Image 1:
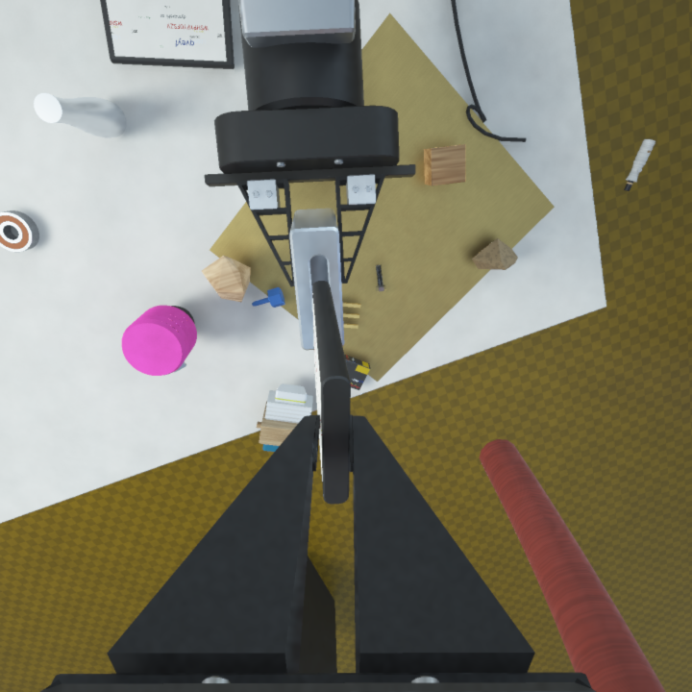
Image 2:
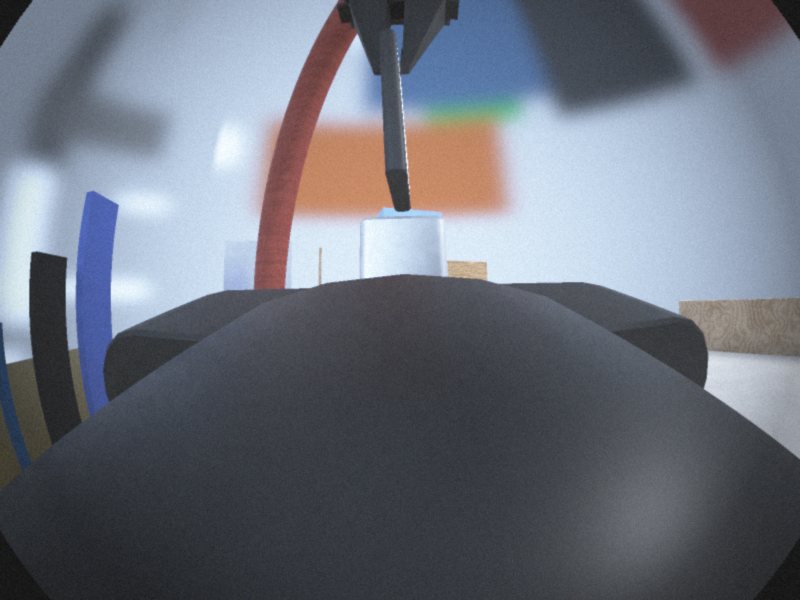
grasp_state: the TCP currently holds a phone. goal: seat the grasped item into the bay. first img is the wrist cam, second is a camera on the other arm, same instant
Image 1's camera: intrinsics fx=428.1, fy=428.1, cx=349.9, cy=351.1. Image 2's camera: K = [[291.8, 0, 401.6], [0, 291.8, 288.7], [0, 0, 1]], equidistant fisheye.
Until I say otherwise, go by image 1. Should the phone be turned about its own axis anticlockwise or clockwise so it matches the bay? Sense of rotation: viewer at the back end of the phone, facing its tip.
anticlockwise
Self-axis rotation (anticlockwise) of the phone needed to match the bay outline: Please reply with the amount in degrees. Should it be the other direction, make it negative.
3
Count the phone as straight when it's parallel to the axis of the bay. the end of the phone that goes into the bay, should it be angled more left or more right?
right
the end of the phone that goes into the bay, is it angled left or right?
left
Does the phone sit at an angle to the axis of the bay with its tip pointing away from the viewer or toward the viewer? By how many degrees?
away, 2 deg
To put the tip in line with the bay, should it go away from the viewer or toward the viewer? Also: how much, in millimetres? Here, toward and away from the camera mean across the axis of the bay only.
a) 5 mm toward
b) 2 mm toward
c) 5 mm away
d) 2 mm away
a
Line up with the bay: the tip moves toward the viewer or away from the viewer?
toward
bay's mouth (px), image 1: [321, 300]
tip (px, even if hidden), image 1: [322, 328]
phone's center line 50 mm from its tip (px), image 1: [327, 372]
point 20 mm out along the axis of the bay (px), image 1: [321, 314]
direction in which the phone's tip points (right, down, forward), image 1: [-0.11, -0.44, 0.89]
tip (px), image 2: [400, 194]
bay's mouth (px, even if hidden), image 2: [400, 247]
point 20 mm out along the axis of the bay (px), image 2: [399, 206]
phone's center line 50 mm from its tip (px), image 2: [394, 116]
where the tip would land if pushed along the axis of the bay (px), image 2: [401, 249]
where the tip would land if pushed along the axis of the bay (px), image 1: [321, 308]
